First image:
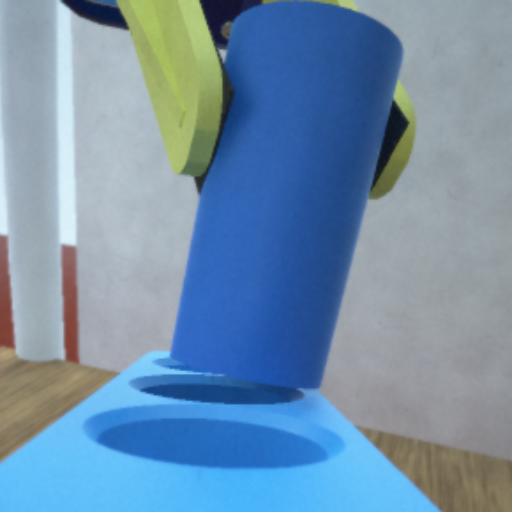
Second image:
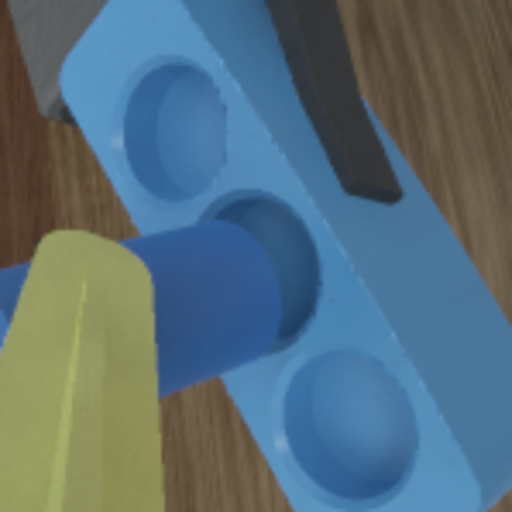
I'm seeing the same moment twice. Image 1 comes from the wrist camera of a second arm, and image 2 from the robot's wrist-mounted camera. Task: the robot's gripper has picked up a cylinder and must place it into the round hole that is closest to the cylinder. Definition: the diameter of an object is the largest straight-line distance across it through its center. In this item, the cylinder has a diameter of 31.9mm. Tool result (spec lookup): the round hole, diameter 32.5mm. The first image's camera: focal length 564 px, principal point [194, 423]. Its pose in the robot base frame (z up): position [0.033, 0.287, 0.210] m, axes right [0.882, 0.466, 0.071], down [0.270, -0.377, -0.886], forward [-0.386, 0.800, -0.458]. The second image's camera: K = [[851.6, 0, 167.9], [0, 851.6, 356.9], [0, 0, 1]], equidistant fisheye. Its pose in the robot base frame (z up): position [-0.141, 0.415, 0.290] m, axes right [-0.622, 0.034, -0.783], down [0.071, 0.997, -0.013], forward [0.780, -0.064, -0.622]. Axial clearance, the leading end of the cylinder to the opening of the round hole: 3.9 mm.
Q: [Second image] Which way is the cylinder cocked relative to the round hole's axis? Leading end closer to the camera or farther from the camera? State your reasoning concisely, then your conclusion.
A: If it were straight, the cylinder would be seen about 40° from end-on
It's seen about 47° from end-on
Its tail end leans 47 - 40 = 7° farther from the camera, so its leading end points closer to the camera
Final answer: closer
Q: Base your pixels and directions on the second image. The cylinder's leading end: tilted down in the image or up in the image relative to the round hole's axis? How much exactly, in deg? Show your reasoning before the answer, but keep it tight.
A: Leading end at [225, 293]
20 mm back along its center line: [156, 314]
If it were straight, that would be at [162, 307]
The difference has a component of 5.4 px down in the image
At about 5.0 px/mm, that's 5.4 / 5.0 = 1.1 mm
Its tail end leans asin(1.1 / 20) = 3° that way, so its leading end points up in the image
Final answer: up, 3°
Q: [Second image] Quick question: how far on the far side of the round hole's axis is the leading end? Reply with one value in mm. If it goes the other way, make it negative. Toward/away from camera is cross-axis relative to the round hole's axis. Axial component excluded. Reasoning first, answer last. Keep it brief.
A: The second image: leading end at [225, 293], round hole at [250, 272]
The first image: leading end at [244, 369], round hole at [216, 387]
Let g be the gap along the axis, d the offset away from the second image's camera, and s the offset downward in the second image
s ≈ 3.2 mm
In the second image it looks 6.1 mm out along the axis: 0.61 g + 0.79 d - 0.01 s = 6.1
In the first image it looks 4.0 mm out along the axis: 0.99 g - 0.06 d + 0.14 s = 4.0
Solving: g = 3.9 mm, d = 4.8 mm
Final answer: 4.8
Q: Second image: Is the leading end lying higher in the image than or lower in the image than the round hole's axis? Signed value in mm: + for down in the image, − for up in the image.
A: 3.2
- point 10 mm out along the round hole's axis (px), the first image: [219, 338]
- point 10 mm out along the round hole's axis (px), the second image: [221, 278]
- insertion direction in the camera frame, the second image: [0.67, -0.20, 0.71]
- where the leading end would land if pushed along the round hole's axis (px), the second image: [236, 290]
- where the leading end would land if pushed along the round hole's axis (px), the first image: [243, 388]
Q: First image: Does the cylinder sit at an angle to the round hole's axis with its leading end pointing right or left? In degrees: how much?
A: left, 8°
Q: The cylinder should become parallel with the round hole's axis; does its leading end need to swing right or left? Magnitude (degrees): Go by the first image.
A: right, 8°
